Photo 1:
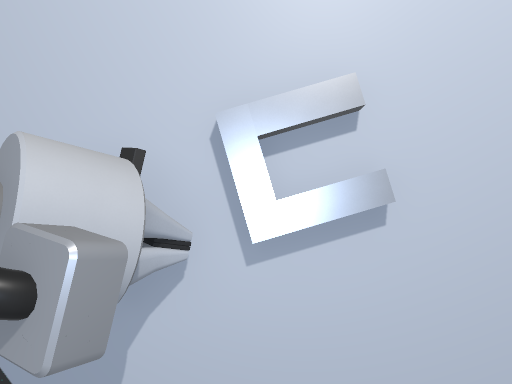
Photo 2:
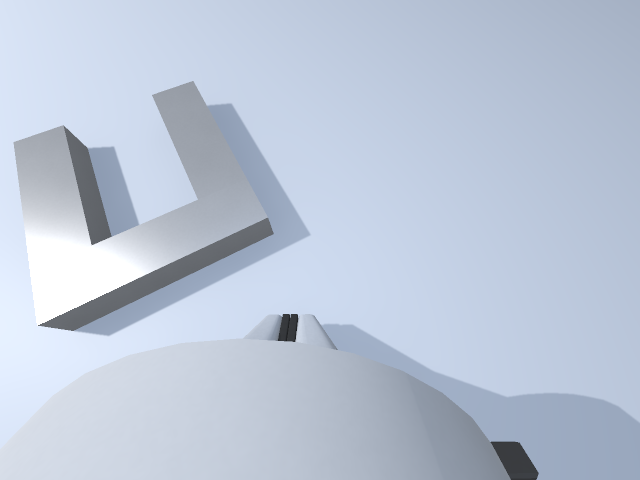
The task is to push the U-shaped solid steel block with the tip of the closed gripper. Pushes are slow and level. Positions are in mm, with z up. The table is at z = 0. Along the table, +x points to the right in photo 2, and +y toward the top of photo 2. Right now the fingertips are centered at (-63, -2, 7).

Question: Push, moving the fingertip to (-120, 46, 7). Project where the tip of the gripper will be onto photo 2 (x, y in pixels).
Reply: (159, 208)

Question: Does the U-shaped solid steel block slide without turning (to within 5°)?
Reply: Yes.

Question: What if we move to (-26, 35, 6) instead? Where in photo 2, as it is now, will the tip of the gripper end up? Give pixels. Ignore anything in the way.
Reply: (388, 234)
